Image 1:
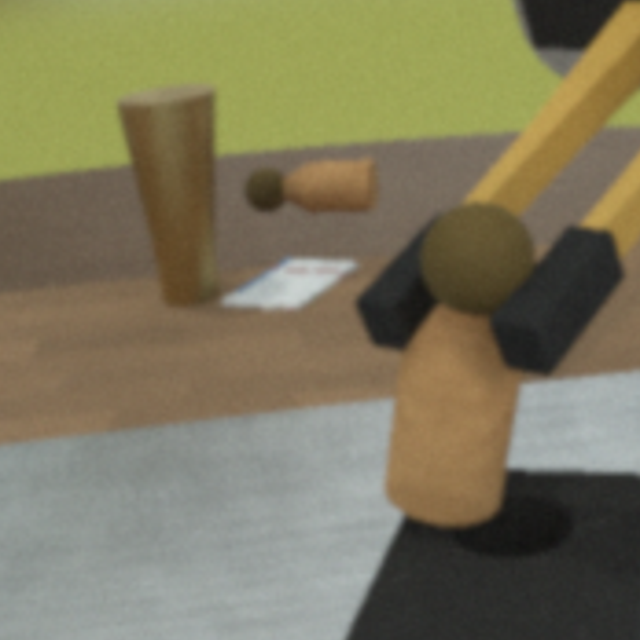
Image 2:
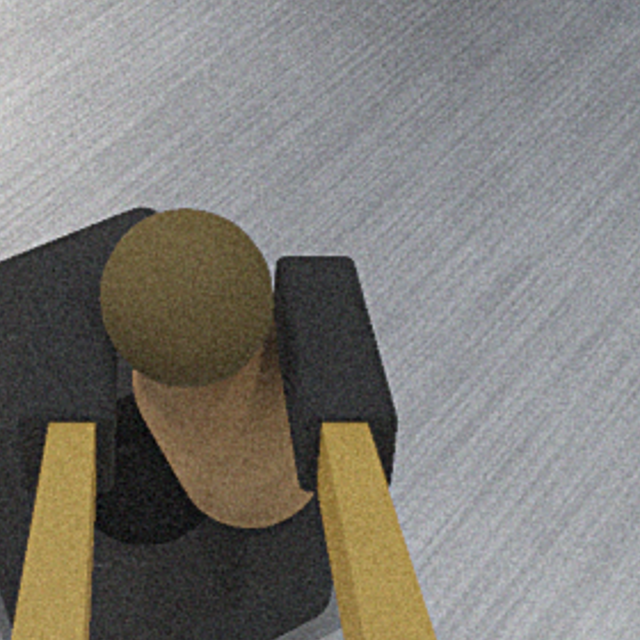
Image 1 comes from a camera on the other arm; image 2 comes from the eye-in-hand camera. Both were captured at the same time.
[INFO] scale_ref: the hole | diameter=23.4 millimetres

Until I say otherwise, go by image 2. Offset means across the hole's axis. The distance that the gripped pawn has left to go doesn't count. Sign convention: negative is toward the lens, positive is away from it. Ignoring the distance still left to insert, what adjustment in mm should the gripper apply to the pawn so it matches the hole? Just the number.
-1.2
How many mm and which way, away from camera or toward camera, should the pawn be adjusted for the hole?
1.2 mm toward the camera.
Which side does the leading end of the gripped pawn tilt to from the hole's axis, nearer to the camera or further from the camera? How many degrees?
further, 6 degrees
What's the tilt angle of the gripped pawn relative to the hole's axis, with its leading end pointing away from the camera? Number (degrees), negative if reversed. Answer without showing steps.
6
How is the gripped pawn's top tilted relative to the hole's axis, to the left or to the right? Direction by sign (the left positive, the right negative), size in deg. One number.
10
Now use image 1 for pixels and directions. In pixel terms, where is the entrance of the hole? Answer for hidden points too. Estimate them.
(512, 525)
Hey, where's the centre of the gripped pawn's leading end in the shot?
(442, 495)
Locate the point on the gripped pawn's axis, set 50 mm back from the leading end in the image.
(479, 253)
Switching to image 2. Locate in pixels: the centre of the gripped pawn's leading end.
(250, 448)
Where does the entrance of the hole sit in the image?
(146, 465)
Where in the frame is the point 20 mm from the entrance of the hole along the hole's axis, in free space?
(141, 399)
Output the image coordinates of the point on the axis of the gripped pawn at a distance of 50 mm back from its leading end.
(185, 292)
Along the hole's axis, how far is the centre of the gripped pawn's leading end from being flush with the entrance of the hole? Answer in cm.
0.29 cm
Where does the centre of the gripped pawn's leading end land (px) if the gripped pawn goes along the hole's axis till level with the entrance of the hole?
(250, 457)
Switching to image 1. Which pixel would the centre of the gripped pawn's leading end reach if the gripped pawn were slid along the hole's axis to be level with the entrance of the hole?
(443, 508)
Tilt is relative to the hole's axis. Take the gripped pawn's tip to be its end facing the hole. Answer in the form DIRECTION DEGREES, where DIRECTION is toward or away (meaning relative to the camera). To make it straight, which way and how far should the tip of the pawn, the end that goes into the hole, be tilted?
toward 2
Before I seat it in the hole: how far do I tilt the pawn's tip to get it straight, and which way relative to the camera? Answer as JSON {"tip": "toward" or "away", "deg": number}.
{"tip": "toward", "deg": 2}
